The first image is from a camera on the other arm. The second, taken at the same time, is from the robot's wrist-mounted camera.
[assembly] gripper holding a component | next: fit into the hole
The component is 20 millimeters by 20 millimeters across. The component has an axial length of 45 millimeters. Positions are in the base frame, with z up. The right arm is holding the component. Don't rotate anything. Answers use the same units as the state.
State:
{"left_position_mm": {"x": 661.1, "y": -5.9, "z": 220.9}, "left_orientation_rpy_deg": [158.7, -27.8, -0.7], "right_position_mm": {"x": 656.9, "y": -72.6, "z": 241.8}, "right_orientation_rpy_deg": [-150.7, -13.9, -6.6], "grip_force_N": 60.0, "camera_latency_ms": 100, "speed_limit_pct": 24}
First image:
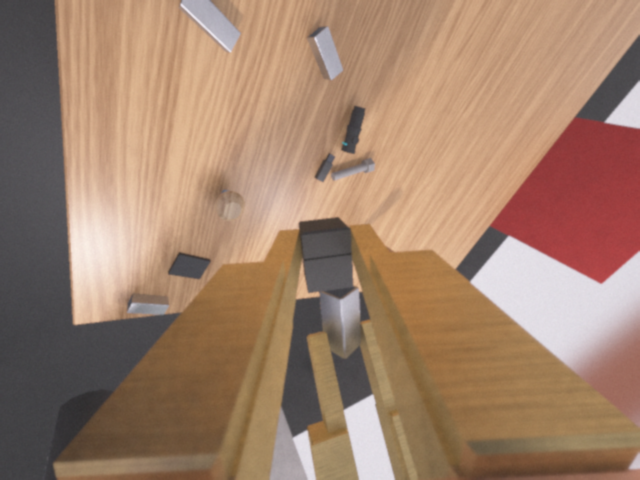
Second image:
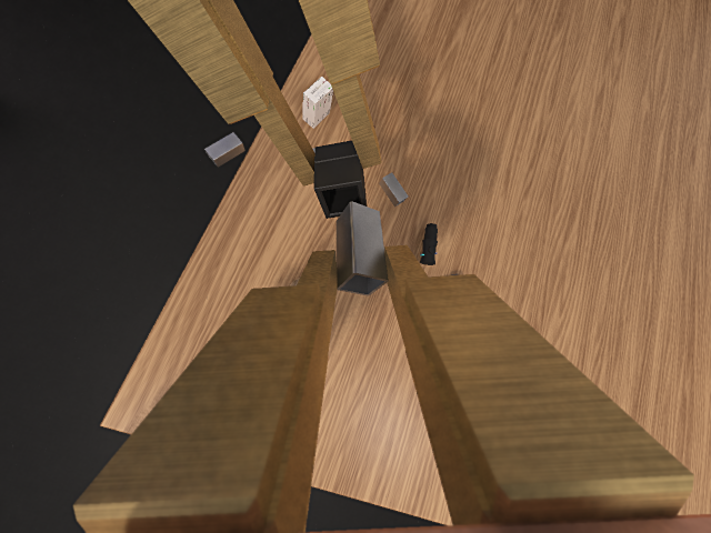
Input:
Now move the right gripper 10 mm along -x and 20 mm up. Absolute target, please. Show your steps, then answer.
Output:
Now at {"x": 656.9, "y": -72.6, "z": 241.8}
Move by {"x": -10.0, "y": 0.0, "z": 20.0}
x: 656.9 - 10.0 = 646.9
y: -72.6 + 0.0 = -72.6
z: 241.8 + 20.0 = 261.8
=> {"x": 646.9, "y": -72.6, "z": 261.8}
